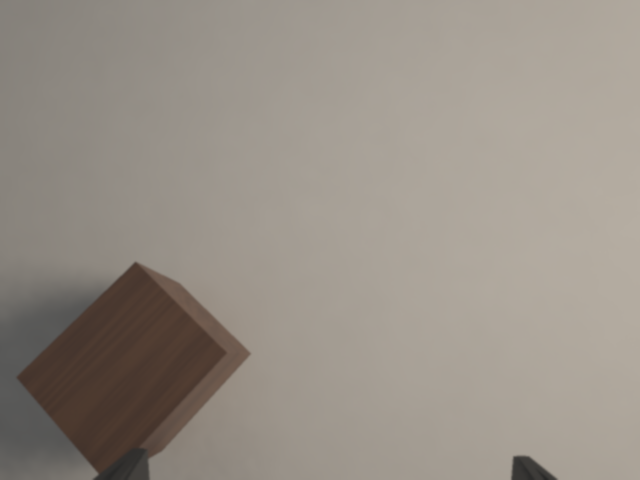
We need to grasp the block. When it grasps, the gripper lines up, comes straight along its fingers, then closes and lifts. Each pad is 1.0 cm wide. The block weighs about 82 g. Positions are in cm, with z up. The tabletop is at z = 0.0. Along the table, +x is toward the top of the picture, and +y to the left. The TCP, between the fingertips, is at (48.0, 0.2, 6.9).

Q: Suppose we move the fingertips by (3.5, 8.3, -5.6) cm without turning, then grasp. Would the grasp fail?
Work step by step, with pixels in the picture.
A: Open fingertips: (22, 344) and (256, 347)
Their height above the table: 1.4 cm
Way in: clear.
The fingers overlap it by 4.1 cm from their tips.
Width at the pads: 7.3 cm
Once gripped, the pads press on it head-on.
Weight: about 82 g
Center of mass: (149, 363)
The pads can hold that.
Answer: No.

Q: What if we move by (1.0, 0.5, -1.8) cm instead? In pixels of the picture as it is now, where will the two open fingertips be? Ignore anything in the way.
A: (160, 417) and (471, 422)

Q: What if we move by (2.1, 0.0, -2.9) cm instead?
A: (186, 383) and (472, 387)
